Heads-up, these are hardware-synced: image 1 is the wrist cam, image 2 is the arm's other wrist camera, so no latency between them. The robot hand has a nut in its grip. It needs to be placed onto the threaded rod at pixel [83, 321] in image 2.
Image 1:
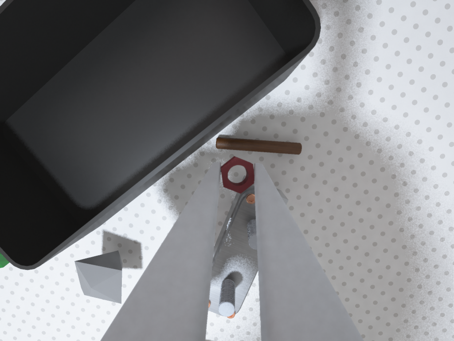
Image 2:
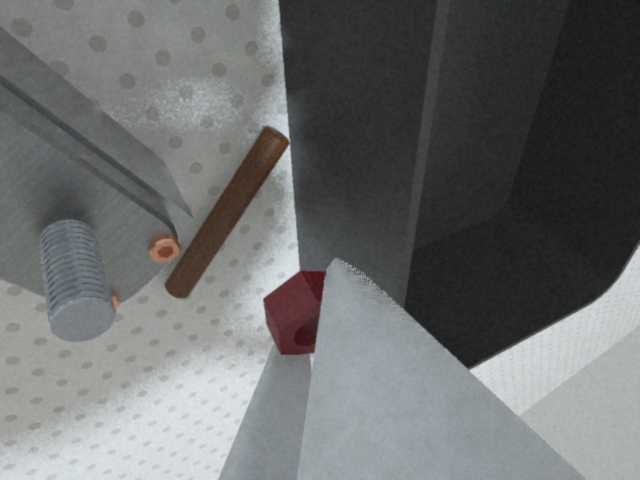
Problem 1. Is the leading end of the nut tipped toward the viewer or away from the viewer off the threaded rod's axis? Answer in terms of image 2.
Toward
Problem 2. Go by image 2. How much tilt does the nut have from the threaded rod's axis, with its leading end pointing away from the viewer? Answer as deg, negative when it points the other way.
-5.4
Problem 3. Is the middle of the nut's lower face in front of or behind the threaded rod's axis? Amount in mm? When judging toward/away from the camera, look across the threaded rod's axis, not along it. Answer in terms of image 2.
Behind, 17 mm
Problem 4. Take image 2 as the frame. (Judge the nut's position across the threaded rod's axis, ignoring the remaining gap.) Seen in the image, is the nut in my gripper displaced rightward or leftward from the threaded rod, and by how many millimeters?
Rightward, 36 mm
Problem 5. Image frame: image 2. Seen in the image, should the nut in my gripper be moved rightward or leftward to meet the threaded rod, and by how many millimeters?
Leftward, 36 mm
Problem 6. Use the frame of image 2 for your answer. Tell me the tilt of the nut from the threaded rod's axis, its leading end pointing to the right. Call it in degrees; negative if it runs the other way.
2.8
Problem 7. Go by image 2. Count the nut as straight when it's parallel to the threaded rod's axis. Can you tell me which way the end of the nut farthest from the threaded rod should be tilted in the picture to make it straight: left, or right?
Right
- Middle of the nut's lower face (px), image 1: (236, 173)
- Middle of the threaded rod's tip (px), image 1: (257, 241)
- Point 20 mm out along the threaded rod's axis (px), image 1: (260, 260)
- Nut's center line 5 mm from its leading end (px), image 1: (237, 174)
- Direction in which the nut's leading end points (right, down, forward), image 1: [-0.06, -0.12, 0.99]
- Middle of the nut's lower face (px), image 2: (300, 297)
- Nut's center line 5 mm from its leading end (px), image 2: (310, 315)
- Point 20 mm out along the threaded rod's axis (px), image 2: (104, 427)
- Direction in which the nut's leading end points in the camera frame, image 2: [-0.43, -0.67, 0.60]
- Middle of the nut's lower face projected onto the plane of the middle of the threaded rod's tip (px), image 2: (298, 293)
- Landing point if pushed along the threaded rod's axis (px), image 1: (236, 173)
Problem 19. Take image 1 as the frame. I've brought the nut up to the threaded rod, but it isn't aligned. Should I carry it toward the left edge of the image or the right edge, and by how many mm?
The right edge, 7 mm
